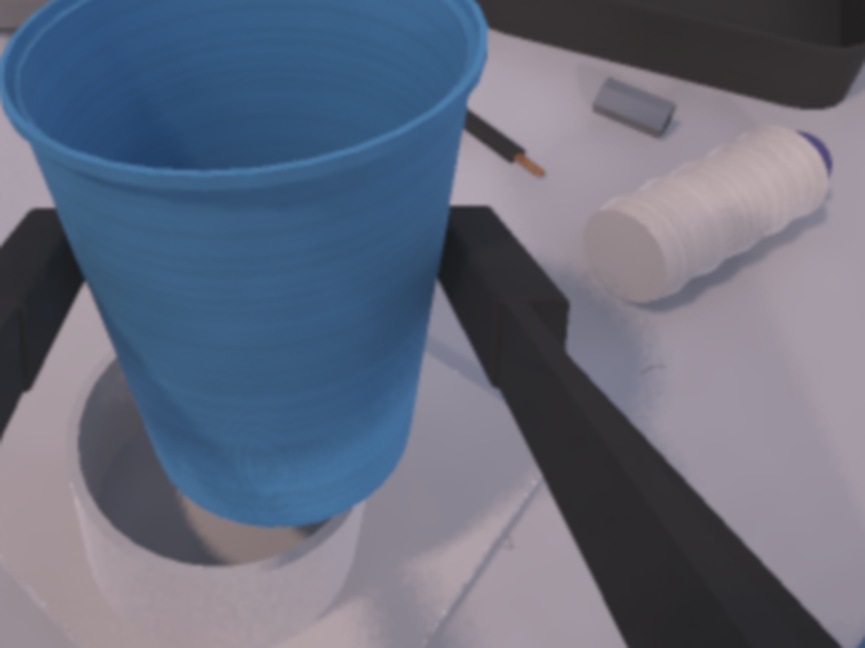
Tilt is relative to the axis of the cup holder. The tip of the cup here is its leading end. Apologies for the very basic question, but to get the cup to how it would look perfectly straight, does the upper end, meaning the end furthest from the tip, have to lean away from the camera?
No
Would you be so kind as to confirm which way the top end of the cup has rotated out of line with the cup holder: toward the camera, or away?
Away
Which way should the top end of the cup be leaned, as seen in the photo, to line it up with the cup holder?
Right
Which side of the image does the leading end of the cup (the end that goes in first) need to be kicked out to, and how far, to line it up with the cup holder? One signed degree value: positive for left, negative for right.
6.1°
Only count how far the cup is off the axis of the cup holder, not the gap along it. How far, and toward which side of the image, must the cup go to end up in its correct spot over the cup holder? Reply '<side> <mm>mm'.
left 11.7mm
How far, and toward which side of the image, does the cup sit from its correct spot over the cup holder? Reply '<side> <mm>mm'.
right 11.7mm
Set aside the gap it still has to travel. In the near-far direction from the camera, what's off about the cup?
It's too near the camera.
